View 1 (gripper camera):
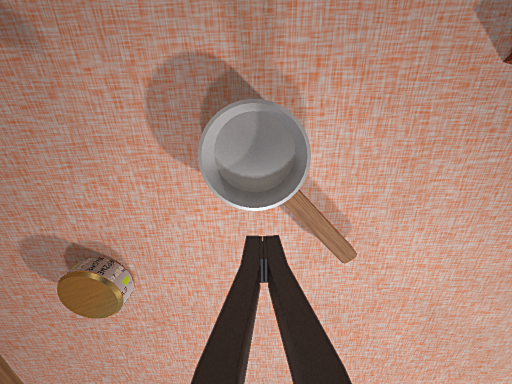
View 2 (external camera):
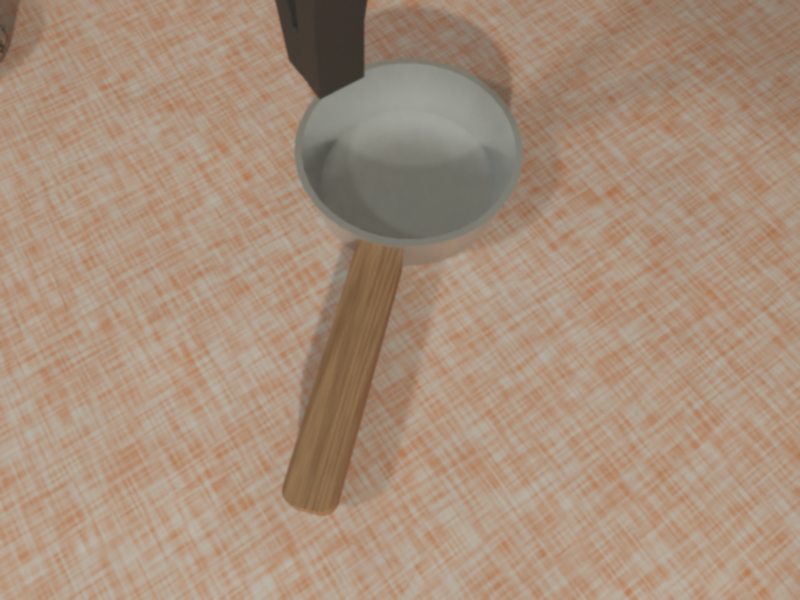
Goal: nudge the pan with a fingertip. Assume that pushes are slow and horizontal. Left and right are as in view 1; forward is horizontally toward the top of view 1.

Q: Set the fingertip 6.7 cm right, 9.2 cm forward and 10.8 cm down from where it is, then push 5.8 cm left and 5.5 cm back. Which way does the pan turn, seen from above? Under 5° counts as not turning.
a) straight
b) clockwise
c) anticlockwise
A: a
